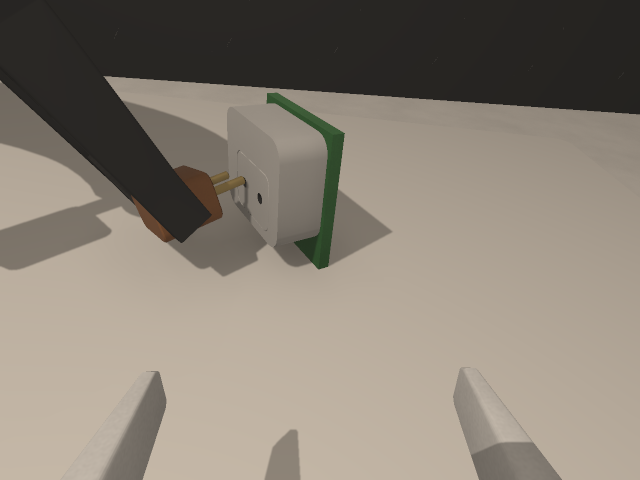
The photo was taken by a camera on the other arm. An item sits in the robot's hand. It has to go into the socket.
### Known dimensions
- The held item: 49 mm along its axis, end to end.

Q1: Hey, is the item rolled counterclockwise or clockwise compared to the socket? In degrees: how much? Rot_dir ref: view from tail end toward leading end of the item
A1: 15° counterclockwise
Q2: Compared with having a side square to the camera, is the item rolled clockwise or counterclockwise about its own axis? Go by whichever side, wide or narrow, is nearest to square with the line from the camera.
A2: clockwise
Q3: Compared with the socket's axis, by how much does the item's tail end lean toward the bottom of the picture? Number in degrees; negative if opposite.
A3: 12
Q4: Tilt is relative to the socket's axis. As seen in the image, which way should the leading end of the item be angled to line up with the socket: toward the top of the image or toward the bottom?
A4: bottom
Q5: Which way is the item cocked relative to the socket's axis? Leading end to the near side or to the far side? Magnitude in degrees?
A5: 2° to the far side
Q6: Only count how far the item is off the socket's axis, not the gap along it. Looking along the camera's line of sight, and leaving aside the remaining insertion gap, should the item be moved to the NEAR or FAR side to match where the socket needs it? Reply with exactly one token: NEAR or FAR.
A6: NEAR
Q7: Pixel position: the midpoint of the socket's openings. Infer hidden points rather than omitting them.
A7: (251, 190)
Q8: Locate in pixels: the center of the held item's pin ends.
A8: (235, 176)
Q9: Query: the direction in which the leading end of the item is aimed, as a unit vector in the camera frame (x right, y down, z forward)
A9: [0.78, -0.43, 0.46]
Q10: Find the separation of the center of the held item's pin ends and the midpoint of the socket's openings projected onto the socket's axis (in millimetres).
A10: 2.7
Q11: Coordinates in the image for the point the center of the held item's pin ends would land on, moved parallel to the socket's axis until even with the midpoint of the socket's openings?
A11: (240, 176)
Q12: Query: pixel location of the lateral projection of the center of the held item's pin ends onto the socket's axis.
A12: (246, 191)
